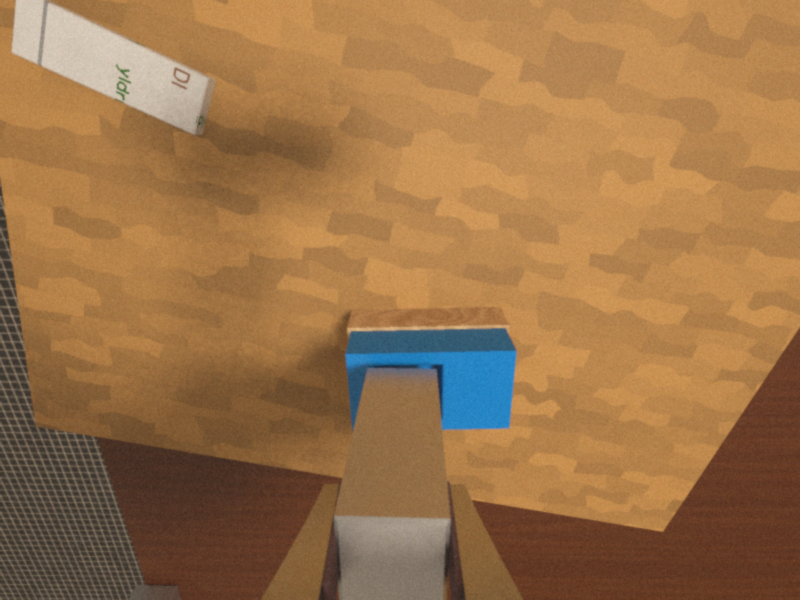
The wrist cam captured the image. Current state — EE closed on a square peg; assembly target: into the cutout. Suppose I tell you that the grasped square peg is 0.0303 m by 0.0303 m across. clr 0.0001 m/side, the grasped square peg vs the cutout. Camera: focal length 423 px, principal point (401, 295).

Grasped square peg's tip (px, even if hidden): (401, 396)
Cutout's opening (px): (409, 393)
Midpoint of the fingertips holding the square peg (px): (394, 500)
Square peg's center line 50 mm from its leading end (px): (397, 476)
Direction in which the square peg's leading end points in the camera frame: [0.03, -0.32, 0.95]
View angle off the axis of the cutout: 36.2°
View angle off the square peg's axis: 32.0°
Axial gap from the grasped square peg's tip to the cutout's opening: 5 mm
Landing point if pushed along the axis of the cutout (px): (401, 389)
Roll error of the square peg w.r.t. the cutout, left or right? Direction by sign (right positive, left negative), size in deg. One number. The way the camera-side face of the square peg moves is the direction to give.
1.4
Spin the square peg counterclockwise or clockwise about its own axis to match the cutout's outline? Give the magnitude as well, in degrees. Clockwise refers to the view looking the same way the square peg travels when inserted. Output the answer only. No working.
Counterclockwise, 1.4°
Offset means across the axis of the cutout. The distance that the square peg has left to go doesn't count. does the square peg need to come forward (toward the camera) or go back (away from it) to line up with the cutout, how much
back, 2 mm
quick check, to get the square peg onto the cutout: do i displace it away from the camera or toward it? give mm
away from the camera, 2 mm
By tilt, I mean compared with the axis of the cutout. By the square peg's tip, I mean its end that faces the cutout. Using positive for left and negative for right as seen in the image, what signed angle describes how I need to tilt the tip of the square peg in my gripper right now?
1.8°
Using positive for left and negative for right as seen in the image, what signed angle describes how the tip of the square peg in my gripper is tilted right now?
-1.8°
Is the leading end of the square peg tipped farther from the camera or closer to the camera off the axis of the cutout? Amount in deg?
Farther, 4.7°
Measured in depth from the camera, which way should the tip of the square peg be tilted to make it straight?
Toward the camera
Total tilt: 5.0°
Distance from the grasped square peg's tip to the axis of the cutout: 4 mm
